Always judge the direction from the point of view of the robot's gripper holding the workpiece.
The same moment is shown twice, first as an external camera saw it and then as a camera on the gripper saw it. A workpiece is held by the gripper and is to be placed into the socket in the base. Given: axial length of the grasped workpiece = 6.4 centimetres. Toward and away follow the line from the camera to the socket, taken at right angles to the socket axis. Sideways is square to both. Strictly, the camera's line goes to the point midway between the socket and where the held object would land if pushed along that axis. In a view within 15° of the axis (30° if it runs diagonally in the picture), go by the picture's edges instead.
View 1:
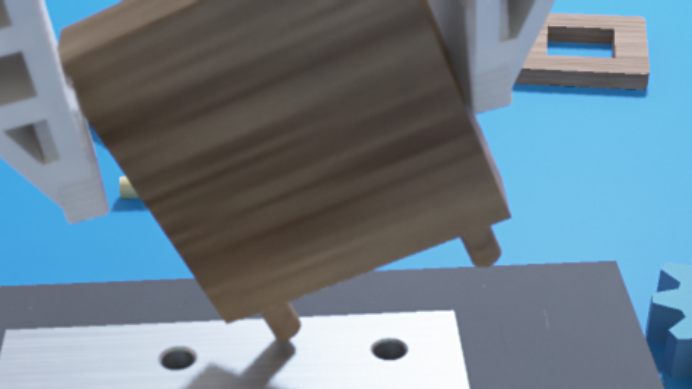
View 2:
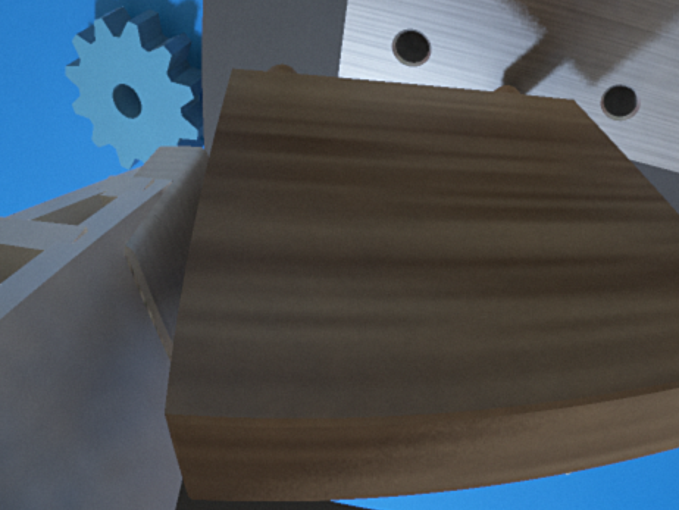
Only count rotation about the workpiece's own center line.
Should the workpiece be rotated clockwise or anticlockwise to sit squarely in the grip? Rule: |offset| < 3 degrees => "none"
anticlockwise
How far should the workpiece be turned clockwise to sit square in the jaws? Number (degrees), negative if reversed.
-12
